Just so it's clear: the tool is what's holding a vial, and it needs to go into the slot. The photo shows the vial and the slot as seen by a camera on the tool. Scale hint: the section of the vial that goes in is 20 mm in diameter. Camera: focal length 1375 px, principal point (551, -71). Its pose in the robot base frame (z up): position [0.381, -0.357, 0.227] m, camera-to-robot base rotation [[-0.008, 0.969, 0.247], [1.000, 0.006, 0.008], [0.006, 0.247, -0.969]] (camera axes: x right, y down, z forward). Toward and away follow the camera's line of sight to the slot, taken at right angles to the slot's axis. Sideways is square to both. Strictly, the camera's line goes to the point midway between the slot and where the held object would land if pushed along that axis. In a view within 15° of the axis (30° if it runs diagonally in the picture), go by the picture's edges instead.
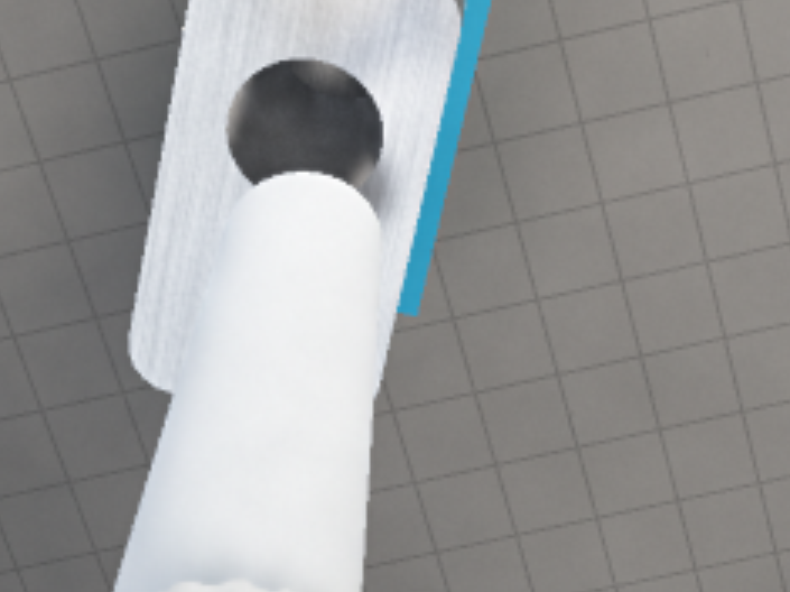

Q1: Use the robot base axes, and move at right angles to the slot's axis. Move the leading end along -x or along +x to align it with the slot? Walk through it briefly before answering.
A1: Move right ≈ -4.9 mm, along [0.37, 0.93, 0.00]
Move farther from the camera ≈ -10.4 mm, along [0.93, -0.37, 0.00]
x: -4.9 × 0.37 + -10.4 × 0.93 = -11.5 mm
Answer: -x

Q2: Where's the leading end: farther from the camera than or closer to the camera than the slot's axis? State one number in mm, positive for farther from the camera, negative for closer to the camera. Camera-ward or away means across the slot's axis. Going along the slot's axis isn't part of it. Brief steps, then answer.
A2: Leading end at (303, 241), slot at (304, 132)
Gap along the axis ≈ 7.8 mm
Pushed straight in, it lands at (313, 214)
Its miss has a component of 73.2 px farther from the camera
Scale that way ≈ 7.02 px/mm
Offset = 73.2 / 7.02 = 10.4 mm
Answer: 10.4

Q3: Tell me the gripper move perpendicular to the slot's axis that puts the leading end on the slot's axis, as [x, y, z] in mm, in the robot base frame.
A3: [-11.5, -0.7, 0.0]

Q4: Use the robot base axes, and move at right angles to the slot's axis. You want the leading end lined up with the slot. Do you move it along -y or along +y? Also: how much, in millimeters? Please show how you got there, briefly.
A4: Move right ≈ -4.9 mm, along [0.37, 0.93, 0.00]
Move farther from the camera ≈ -10.4 mm, along [0.93, -0.37, 0.00]
y: -4.9 × 0.93 + -10.4 × -0.37 = -0.7 mm
Answer: -y, 0.7 mm

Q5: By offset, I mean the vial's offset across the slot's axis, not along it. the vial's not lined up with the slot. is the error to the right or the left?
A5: to the right

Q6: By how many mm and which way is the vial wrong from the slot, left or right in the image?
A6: 4.9 mm right

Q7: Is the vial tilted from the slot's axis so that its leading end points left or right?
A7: left

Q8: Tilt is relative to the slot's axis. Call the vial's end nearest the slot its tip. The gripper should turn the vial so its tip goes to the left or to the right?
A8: So the tip goes to the right.

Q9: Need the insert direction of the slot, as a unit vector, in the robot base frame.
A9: [0.00, 0.00, -1.00]
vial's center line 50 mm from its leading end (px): (257, 495)
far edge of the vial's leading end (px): (279, 301)
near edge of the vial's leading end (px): (327, 179)
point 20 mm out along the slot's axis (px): (276, 200)
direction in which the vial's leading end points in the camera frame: [-0.09, -0.25, 0.96]
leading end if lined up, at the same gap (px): (294, 157)
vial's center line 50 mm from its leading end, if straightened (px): (211, 496)
